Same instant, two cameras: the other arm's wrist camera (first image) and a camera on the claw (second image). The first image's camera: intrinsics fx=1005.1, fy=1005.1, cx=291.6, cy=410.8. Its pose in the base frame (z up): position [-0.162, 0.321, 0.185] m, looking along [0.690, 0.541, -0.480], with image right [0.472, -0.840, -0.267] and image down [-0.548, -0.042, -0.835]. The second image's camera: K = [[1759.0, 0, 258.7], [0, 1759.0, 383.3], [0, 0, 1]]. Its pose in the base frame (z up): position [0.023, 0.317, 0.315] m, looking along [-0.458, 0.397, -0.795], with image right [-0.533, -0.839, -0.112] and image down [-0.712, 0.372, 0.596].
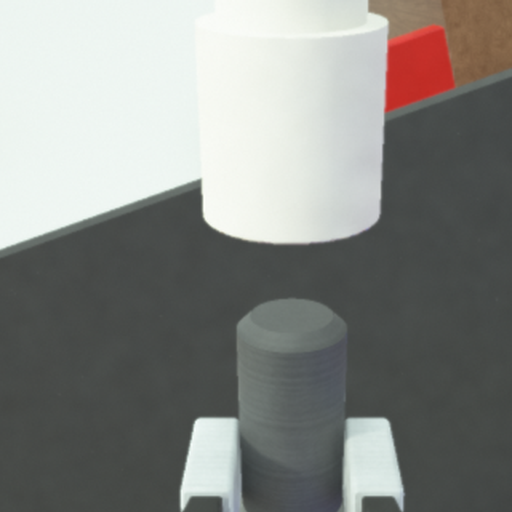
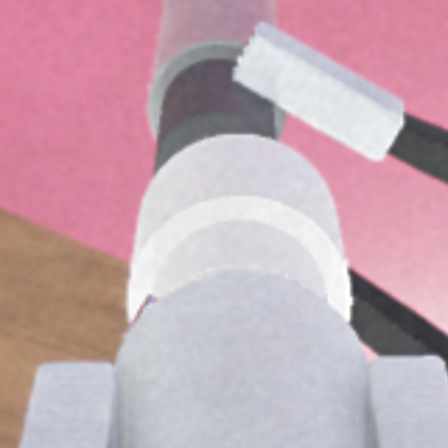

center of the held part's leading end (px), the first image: (291, 213)
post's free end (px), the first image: (291, 315)
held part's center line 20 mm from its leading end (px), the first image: (291, 54)
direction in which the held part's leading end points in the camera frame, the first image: [0.00, 0.87, 0.50]
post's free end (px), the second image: (216, 178)
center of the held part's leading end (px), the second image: (238, 230)
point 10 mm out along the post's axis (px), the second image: (215, 203)
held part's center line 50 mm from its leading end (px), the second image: (242, 405)
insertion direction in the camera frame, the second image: [-0.02, -0.40, 0.92]
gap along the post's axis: 15.9 mm
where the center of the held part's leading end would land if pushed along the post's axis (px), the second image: (237, 189)
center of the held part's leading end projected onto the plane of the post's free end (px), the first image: (292, 324)

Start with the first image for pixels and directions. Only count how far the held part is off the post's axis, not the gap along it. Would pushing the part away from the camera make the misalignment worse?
No

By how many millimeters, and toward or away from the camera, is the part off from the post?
3.0 mm toward the camera.

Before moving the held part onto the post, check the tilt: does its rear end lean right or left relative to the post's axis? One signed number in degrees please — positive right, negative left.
0.0

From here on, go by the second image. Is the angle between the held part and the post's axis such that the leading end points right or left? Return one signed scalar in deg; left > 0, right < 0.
0.1

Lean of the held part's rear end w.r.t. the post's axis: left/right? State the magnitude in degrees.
right, 0.1°
